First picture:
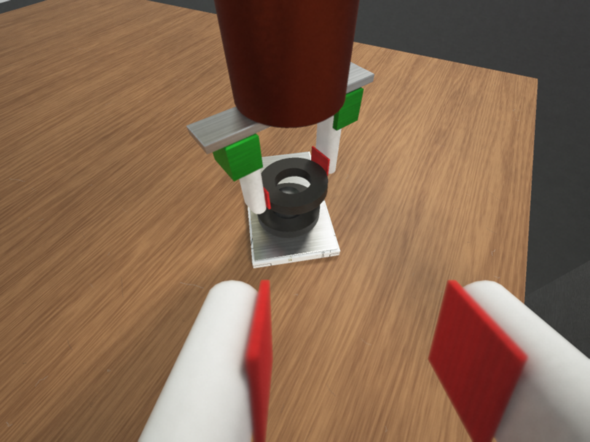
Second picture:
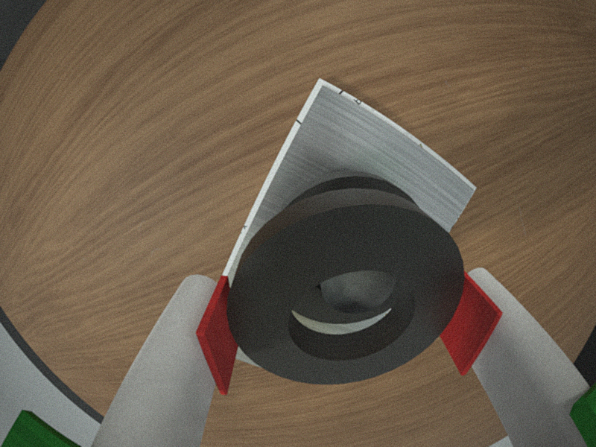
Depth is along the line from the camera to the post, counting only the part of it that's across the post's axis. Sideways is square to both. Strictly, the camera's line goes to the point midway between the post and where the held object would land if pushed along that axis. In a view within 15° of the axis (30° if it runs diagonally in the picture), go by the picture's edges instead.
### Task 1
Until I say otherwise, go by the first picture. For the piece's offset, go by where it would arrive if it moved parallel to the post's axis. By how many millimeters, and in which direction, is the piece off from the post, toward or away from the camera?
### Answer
1.7 mm away from the camera

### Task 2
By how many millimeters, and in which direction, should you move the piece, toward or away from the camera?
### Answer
1.7 mm toward the camera

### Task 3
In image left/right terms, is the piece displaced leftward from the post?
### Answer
No

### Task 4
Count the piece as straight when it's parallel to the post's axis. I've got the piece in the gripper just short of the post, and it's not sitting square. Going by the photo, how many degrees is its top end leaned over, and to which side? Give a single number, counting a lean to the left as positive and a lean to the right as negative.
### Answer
2°

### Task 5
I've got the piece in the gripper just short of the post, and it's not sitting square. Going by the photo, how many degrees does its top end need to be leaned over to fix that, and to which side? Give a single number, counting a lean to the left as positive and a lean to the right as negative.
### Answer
-2°

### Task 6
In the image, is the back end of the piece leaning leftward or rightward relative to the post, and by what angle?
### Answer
Leftward, 2°
